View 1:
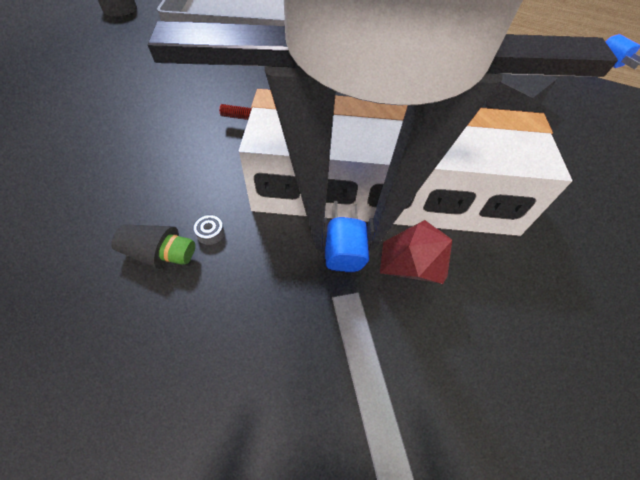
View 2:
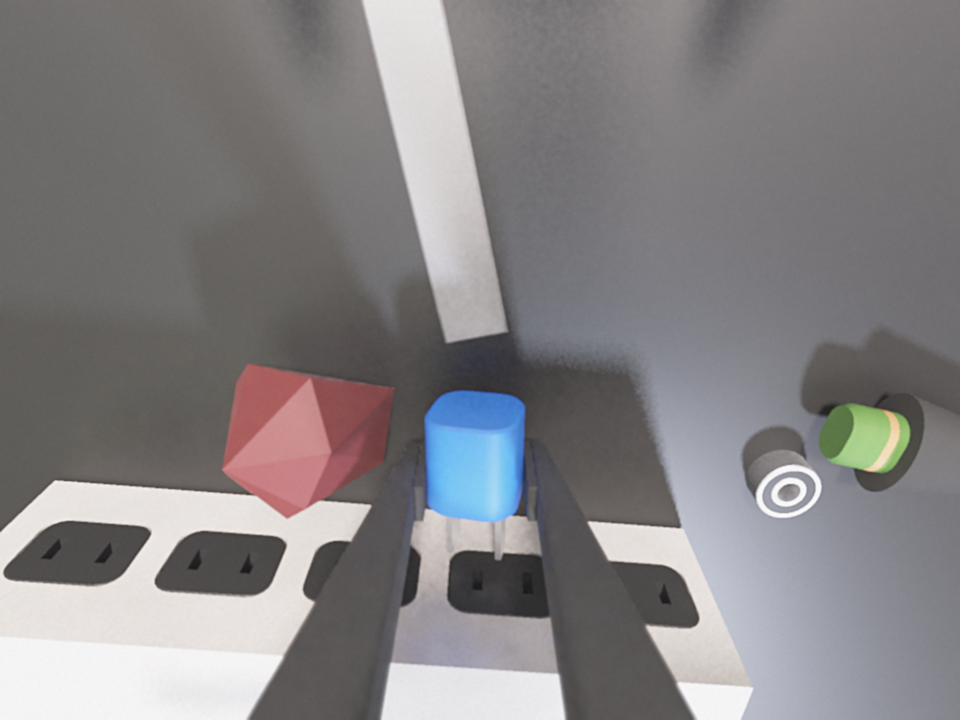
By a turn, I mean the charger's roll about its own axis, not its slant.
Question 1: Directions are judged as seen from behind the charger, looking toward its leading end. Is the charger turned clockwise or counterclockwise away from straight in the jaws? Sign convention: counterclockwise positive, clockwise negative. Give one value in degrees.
-13
